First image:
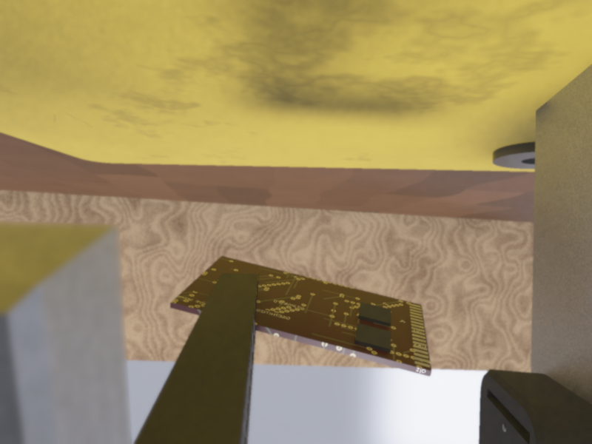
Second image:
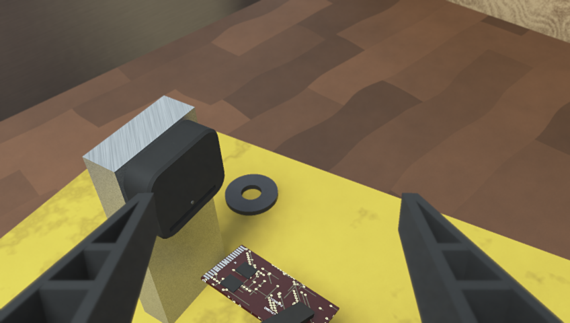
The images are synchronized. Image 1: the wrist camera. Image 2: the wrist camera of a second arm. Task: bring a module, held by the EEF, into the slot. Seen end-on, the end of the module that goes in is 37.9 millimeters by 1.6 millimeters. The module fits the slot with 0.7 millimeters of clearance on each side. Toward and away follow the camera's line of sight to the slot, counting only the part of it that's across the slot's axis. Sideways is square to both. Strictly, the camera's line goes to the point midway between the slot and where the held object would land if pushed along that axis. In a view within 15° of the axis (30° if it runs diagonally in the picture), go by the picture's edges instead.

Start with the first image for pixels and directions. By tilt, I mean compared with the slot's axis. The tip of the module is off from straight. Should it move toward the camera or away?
toward

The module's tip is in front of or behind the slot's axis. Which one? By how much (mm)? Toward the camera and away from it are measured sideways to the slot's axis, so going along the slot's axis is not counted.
14.1 mm in front

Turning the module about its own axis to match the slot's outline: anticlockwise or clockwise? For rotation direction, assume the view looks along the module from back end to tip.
anticlockwise

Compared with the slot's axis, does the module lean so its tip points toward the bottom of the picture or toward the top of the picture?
down
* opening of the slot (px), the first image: (505, 412)
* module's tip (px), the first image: (425, 335)
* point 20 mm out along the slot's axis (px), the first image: (432, 405)
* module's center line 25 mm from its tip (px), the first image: (336, 313)
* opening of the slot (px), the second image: (193, 207)
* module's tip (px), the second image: (222, 260)
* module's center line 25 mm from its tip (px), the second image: (258, 285)
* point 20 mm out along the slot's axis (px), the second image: (221, 221)
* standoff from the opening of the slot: 24.1 mm
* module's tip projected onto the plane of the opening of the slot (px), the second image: (189, 243)
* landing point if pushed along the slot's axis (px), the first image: (517, 342)

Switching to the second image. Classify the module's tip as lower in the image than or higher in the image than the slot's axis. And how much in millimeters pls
19.1 mm lower

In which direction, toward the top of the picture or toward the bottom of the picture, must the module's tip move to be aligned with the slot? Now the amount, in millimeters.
19.1 mm up
